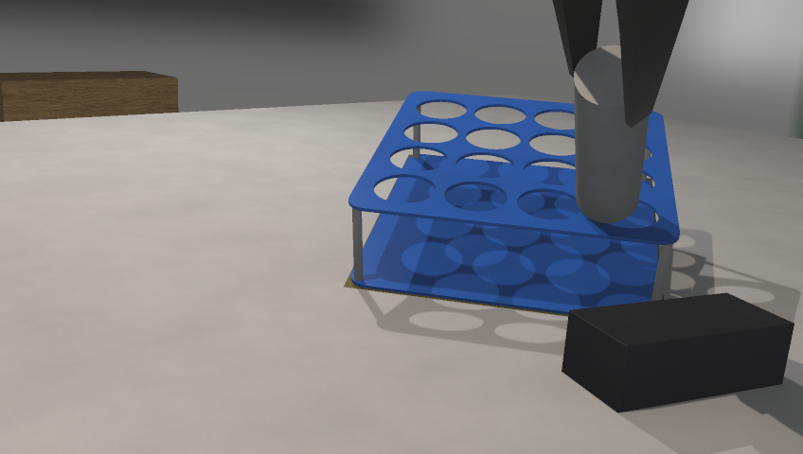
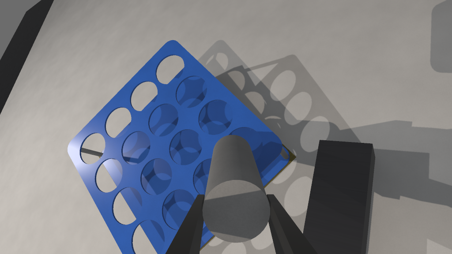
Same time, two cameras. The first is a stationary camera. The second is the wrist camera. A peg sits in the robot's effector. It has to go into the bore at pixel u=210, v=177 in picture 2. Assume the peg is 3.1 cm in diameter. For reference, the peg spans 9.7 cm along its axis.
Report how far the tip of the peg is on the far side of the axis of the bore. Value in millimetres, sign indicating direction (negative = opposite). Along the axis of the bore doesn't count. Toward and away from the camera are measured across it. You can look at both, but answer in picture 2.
-13
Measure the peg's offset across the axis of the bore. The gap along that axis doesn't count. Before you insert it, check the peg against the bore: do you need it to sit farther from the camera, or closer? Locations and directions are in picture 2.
Farther
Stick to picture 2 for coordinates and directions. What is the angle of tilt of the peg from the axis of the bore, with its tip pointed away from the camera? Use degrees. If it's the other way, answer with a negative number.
28.6
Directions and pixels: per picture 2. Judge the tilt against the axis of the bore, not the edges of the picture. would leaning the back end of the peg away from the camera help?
yes
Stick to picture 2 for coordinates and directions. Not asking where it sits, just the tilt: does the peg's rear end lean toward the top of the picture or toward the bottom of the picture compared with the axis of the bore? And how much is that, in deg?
Down, 17.5°
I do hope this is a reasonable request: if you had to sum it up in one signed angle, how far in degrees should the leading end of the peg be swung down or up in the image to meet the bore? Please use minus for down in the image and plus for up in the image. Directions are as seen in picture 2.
-17.5°
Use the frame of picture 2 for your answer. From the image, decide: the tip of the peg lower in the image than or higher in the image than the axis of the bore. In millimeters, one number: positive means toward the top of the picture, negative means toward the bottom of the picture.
25
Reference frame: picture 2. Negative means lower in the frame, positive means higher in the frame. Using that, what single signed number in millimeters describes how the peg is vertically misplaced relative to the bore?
+25 mm
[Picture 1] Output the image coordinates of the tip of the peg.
(607, 195)
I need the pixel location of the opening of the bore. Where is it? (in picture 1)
(549, 203)
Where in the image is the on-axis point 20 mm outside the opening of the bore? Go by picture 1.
(553, 168)
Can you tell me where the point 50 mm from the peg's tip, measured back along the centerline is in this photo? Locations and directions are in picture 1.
(610, 140)
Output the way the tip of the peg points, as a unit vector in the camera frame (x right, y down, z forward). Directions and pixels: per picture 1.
[0.19, 0.47, 0.86]
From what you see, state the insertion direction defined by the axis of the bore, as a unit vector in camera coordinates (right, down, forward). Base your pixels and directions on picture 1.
[-0.01, 0.86, 0.50]
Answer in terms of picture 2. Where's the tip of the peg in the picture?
(232, 153)
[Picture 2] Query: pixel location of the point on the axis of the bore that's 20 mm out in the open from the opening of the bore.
(200, 175)
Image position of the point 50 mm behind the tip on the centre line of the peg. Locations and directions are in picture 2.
(233, 175)
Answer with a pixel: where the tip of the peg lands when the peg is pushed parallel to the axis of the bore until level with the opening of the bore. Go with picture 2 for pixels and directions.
(235, 155)
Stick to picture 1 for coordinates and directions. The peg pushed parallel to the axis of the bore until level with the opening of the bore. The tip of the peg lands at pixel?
(605, 210)
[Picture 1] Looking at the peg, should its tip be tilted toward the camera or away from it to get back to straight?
toward
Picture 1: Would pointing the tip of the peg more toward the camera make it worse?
No
